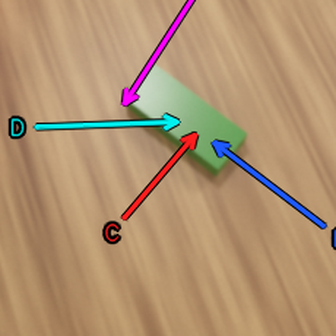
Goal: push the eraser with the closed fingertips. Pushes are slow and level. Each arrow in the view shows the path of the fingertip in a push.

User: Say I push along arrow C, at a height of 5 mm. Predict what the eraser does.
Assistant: It slides, and turns counterclockwise by about 25° (seen from above).
